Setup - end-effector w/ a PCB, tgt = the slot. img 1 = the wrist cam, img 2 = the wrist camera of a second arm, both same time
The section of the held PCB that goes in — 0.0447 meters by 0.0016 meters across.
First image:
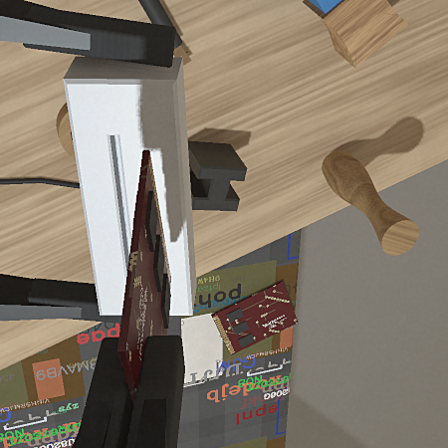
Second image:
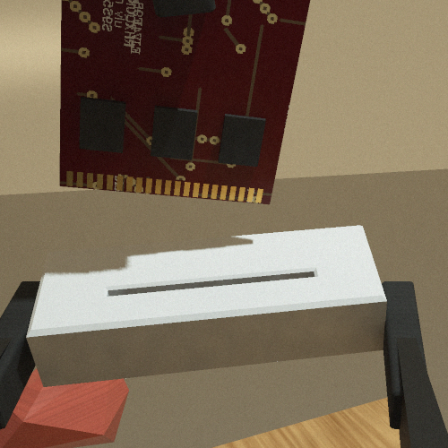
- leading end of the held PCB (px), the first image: [158, 218]
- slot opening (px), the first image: [122, 212]
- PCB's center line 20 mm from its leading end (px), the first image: [152, 278]
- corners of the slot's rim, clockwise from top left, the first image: [109, 136], [117, 136], [134, 278], [127, 278]
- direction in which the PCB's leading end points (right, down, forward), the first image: [-0.04, -0.74, 0.67]
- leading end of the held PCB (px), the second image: [168, 194]
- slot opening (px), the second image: [212, 281]
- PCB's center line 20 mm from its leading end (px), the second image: [177, 110]
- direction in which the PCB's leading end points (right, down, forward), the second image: [-0.21, 0.81, 0.54]
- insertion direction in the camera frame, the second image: [-0.01, 0.79, 0.61]
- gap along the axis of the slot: 1.57 cm
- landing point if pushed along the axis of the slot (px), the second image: [177, 250]
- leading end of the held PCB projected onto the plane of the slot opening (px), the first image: [165, 187]
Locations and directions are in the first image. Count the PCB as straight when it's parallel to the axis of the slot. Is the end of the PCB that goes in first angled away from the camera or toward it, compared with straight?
toward
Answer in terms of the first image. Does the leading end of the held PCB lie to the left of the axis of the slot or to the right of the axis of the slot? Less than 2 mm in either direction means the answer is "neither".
right
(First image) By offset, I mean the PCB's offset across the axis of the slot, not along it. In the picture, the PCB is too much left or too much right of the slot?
Too much right
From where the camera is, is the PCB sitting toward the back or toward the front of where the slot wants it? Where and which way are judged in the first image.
front
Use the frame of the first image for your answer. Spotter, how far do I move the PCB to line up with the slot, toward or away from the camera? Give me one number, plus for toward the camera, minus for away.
-11.0 mm
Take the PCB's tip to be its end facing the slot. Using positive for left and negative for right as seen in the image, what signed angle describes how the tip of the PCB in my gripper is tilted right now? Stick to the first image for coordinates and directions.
5.4°
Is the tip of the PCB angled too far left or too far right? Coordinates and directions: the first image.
Too far left
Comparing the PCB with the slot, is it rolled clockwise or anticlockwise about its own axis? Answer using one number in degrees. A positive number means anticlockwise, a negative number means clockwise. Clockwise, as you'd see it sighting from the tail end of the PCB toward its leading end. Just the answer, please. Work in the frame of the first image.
1.4
